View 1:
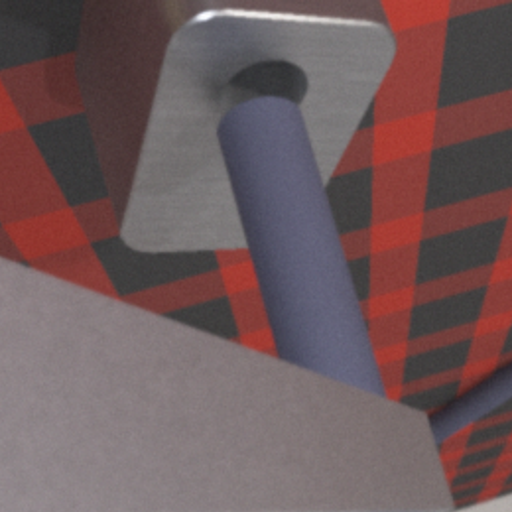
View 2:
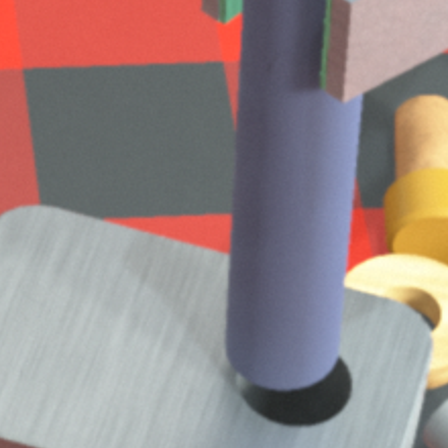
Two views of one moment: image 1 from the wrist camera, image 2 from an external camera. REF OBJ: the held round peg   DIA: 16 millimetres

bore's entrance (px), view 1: (265, 93)
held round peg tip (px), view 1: (259, 125)
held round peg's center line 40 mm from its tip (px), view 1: (317, 324)
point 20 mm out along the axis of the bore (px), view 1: (296, 185)
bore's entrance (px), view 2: (294, 381)
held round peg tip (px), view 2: (281, 346)
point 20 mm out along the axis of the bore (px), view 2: (311, 289)
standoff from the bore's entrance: 4.8 mm
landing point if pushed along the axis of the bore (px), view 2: (278, 367)
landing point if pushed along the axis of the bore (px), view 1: (252, 104)
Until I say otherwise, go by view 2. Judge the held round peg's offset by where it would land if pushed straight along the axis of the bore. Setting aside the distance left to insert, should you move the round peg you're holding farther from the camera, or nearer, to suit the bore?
Nearer
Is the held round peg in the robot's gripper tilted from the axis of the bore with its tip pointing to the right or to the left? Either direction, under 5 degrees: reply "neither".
neither
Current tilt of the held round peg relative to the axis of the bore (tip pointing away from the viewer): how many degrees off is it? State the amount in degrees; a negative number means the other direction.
-1
